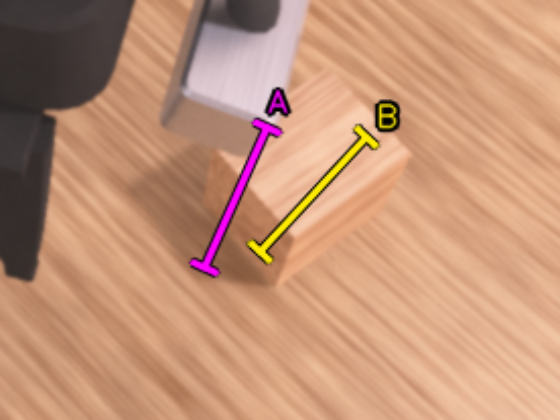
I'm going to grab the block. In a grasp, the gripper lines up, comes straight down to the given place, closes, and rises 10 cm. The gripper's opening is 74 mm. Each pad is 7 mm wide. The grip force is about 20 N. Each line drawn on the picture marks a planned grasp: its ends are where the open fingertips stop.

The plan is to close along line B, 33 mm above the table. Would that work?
Yes
